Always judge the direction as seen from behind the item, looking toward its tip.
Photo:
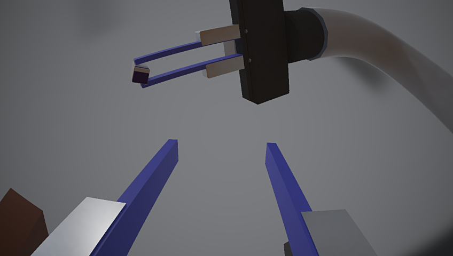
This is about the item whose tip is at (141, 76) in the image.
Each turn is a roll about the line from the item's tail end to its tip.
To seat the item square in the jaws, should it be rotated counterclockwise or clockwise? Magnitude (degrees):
clockwise, 27 deg
